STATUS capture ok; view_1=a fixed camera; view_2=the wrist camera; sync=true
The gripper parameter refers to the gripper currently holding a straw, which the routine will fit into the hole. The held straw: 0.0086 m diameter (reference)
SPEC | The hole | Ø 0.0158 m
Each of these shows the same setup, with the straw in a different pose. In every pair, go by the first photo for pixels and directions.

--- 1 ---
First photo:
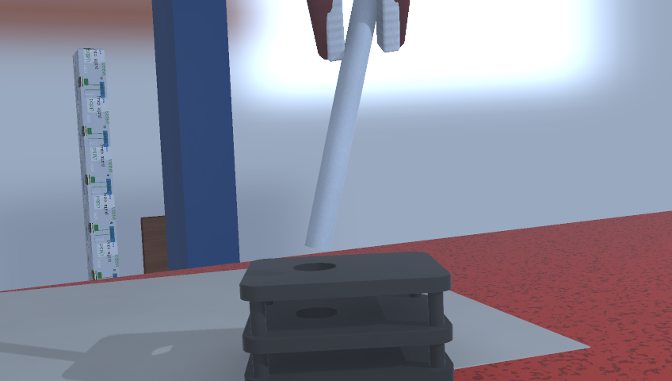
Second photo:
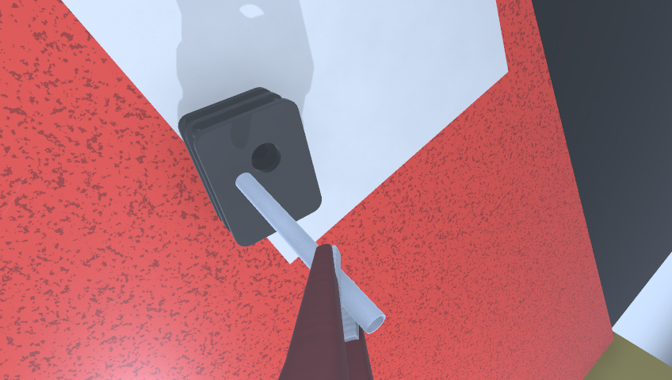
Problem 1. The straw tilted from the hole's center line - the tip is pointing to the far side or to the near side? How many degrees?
near side, 4°
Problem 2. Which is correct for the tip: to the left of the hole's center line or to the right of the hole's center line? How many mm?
right, 1.3 mm
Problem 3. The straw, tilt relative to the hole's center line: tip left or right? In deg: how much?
left, 14°
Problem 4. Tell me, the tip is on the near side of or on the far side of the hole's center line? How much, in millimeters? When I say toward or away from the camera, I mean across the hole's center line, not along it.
near side, 16.4 mm
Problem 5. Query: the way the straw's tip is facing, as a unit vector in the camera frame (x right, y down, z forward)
[-0.20, 0.98, 0.00]
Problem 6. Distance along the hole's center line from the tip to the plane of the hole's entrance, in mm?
9.1 mm

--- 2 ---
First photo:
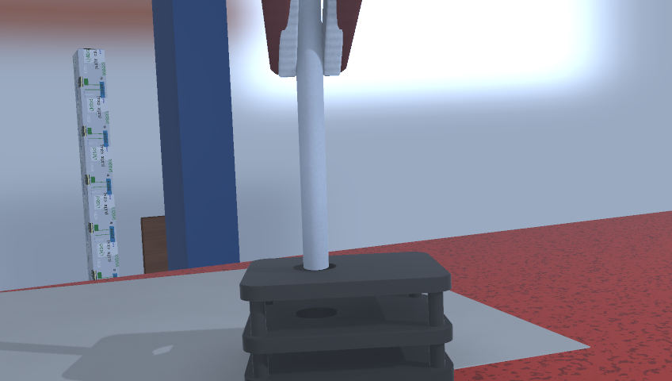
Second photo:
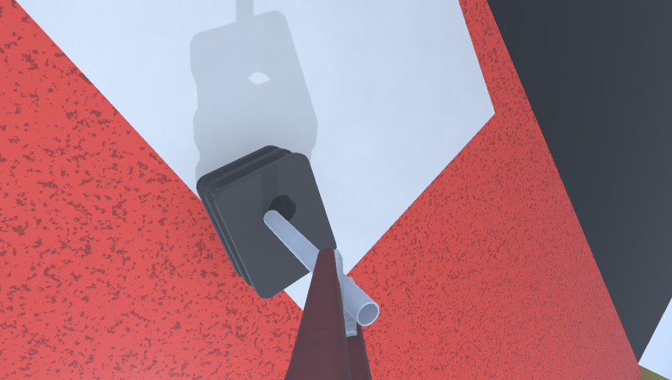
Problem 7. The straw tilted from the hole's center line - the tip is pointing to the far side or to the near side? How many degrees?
far side, 7°
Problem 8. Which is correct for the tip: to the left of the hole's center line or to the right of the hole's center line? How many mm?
right, 0.6 mm
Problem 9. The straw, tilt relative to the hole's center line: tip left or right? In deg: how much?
left, 1°
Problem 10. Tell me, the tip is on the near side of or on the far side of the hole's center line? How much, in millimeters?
near side, 7.6 mm
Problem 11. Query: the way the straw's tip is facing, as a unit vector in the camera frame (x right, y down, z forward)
[0.03, 0.98, 0.20]
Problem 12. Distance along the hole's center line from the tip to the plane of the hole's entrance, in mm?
1.4 mm

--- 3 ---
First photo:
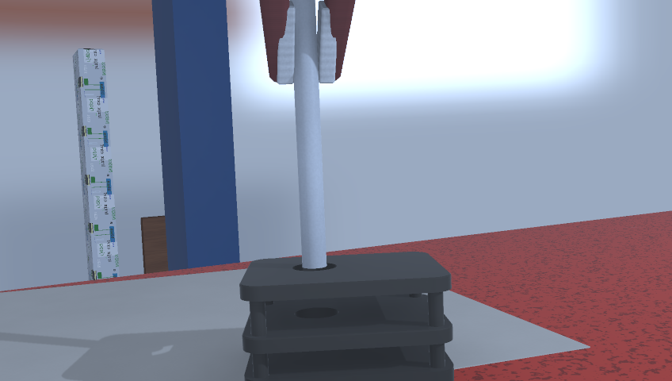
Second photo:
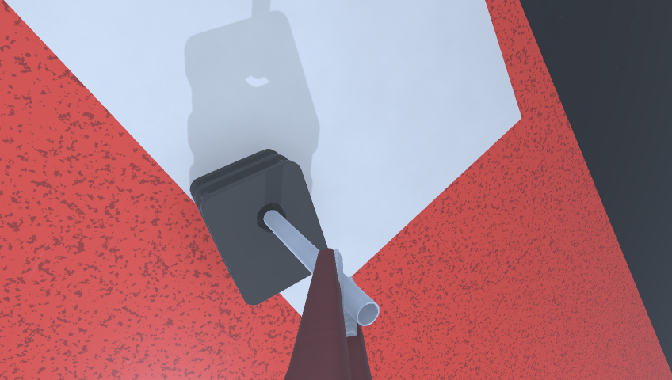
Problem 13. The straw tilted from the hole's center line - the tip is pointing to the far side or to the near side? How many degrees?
0°
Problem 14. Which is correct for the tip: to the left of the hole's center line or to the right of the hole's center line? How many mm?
0.0 mm
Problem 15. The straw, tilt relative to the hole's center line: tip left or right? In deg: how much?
0°
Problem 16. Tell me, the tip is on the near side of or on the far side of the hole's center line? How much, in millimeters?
0.0 mm
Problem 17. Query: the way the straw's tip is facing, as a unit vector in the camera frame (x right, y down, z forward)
[0.04, 1.00, 0.08]
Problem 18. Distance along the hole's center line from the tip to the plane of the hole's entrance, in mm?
0.2 mm

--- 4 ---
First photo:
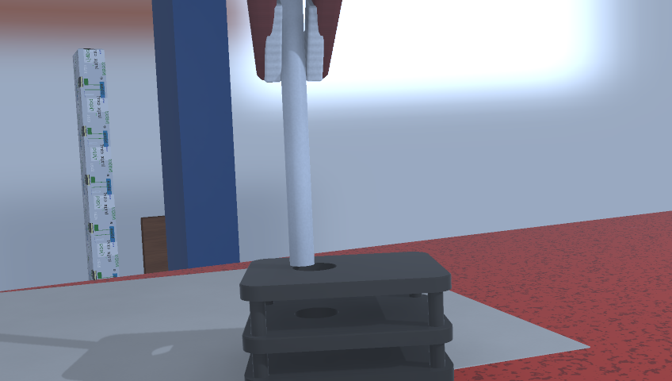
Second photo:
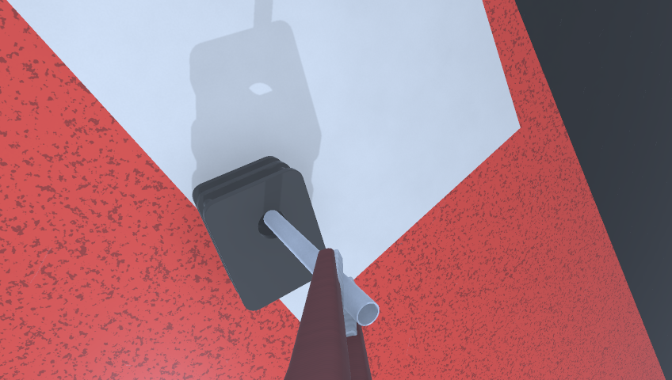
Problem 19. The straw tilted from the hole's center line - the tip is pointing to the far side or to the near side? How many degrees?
0°
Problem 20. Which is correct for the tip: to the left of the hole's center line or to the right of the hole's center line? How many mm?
left, 4.3 mm
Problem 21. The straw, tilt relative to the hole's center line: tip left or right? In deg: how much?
0°
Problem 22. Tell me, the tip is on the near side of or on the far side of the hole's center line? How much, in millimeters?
far side, 0.5 mm
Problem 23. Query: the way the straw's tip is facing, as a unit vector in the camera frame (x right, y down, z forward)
[0.04, 1.00, 0.08]
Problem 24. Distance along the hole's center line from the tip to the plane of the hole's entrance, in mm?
1.0 mm

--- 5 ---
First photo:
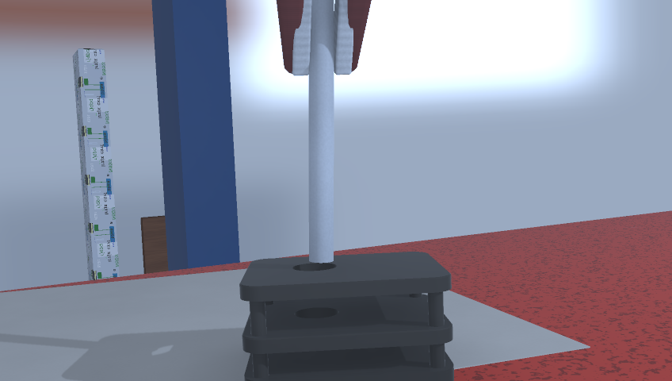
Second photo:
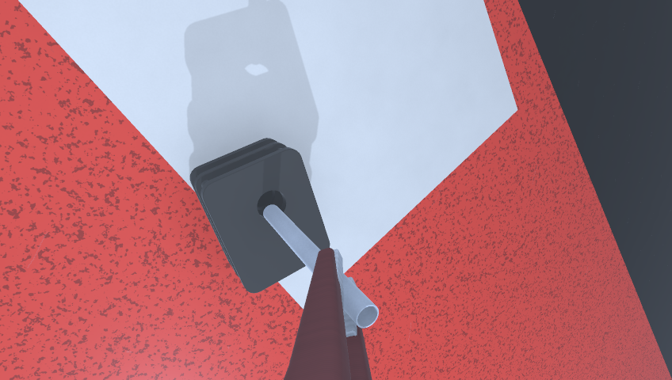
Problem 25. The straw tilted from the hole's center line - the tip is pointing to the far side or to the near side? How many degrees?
far side, 2°
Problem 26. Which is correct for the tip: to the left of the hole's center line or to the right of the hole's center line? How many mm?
right, 2.5 mm
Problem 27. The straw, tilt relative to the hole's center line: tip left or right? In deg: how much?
left, 2°
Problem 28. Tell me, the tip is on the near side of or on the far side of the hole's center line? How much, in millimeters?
near side, 2.2 mm
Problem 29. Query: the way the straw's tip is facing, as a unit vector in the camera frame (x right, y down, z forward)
[0.00, 0.99, 0.10]
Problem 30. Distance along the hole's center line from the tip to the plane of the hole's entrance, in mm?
2.5 mm

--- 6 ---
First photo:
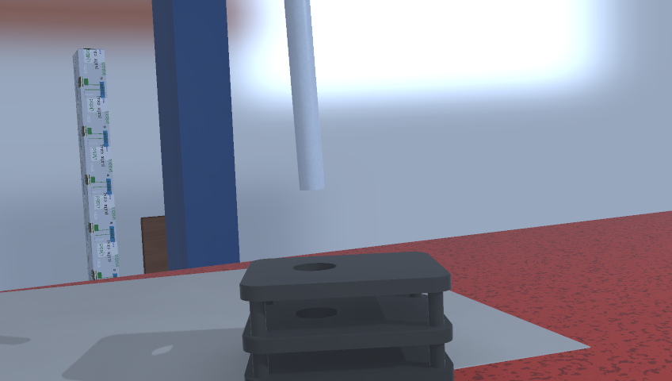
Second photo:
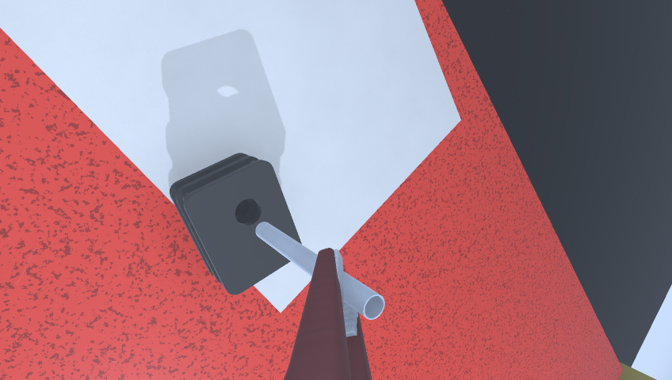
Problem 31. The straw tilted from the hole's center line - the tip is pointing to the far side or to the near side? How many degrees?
far side, 2°
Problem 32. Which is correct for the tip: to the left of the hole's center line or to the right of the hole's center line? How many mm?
right, 0.4 mm
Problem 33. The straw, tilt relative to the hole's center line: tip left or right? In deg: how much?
right, 2°
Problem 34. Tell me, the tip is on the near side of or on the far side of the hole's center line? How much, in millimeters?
near side, 4.0 mm
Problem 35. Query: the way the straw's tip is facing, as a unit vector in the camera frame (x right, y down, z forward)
[0.08, 0.99, 0.11]
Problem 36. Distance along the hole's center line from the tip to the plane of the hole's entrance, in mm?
27.8 mm
